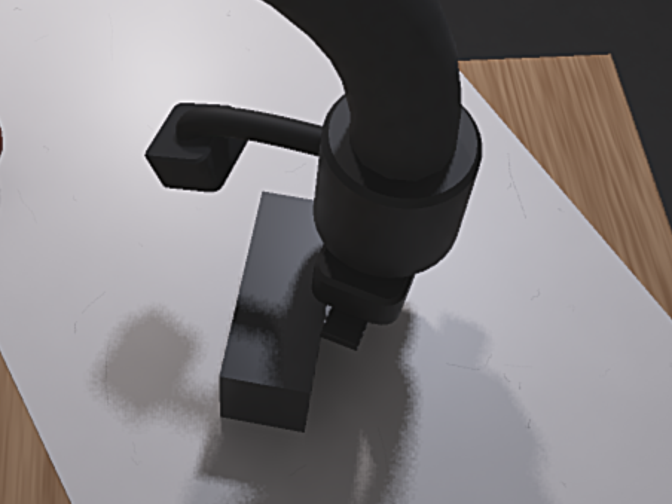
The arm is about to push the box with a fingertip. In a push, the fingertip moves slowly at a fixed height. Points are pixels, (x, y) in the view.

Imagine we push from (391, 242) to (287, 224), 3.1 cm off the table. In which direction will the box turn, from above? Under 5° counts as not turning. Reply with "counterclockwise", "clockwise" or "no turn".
counterclockwise
